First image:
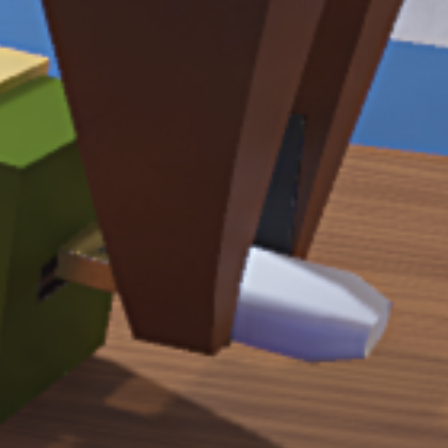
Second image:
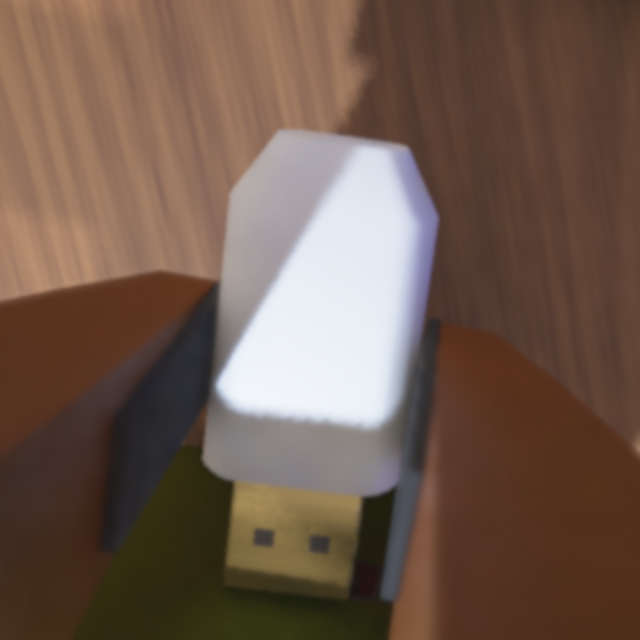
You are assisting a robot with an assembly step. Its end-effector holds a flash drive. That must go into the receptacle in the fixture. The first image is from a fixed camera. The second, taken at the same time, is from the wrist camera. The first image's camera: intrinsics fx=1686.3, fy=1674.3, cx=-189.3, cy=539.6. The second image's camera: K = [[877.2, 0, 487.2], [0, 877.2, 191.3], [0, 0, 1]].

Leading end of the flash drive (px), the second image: x=289, y=580
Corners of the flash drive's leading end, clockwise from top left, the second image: x=234, y=559, x=352, y=573, x=347, y=601, x=222, y=587
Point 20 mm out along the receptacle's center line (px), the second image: x=349, y=389
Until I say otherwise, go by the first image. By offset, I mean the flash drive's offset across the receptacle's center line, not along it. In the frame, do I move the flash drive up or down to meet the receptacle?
down
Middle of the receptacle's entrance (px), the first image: x=60, y=270
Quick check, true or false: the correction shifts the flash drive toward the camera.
True
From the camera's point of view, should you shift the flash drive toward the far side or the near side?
The near side
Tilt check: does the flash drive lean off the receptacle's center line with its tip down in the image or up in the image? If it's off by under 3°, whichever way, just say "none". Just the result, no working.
none
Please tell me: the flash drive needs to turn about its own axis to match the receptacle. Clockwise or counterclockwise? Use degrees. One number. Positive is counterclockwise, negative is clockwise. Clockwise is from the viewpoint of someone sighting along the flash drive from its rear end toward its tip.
-2
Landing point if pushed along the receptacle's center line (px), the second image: x=288, y=584
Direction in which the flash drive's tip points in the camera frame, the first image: [-0.86, -0.32, 0.40]
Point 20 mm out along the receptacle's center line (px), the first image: x=189, y=308
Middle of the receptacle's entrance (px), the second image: x=314, y=571
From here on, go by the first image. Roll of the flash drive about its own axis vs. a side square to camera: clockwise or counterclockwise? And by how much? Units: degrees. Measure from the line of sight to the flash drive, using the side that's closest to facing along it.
Counterclockwise, 25°
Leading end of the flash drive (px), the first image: x=72, y=248
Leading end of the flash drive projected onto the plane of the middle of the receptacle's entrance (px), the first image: x=69, y=247
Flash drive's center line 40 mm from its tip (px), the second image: x=338, y=184
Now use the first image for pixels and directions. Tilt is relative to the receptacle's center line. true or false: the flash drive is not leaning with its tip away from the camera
true
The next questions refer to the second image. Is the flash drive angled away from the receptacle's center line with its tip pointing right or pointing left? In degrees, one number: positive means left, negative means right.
-3
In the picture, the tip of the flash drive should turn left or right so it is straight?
left
